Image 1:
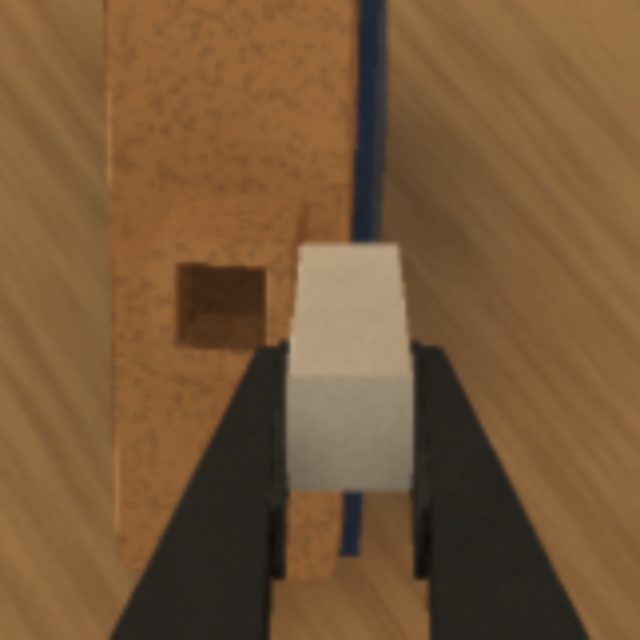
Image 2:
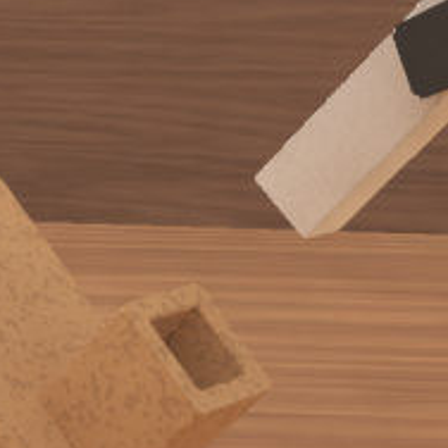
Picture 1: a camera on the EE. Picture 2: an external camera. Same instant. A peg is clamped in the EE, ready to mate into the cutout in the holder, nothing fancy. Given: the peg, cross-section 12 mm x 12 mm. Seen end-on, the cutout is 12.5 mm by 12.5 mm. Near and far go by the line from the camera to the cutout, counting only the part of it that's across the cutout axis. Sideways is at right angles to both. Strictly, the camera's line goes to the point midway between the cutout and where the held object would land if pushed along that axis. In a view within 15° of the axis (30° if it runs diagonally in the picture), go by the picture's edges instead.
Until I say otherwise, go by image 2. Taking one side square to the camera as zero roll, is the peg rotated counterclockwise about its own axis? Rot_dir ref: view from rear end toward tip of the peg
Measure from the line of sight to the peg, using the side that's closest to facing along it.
No
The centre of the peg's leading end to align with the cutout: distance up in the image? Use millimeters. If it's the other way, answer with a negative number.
-5
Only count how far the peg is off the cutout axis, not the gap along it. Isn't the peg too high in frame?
Yes
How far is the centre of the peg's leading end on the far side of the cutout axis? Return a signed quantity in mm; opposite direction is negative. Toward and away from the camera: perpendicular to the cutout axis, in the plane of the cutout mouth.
21
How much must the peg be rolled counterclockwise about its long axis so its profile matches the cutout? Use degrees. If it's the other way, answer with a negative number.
-1.7
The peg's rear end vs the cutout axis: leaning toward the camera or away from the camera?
Away
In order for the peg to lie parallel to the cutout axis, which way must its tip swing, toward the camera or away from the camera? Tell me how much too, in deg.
Away, 4.4 deg
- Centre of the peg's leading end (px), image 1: (349, 290)
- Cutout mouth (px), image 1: (220, 309)
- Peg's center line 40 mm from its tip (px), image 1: (349, 425)
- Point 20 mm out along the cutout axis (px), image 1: (195, 369)
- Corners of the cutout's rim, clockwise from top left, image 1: (175, 264), (266, 269), (265, 354), (176, 349)
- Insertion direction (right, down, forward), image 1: [0.07, -0.29, 0.95]
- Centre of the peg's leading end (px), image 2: (297, 203)
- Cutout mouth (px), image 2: (199, 346)
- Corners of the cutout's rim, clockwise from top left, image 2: (149, 319), (199, 305), (248, 372), (200, 389)
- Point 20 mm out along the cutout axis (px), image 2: (286, 262)
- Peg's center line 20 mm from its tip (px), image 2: (388, 110)
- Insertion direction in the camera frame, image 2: [-0.55, 0.57, 0.61]
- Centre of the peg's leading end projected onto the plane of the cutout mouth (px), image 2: (229, 270)
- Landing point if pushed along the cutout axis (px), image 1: (358, 246)
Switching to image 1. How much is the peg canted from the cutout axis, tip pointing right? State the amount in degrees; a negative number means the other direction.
-3.3
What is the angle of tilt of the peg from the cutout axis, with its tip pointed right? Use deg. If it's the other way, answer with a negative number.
-3.3
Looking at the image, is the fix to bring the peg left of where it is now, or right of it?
The fix is to bring it left.
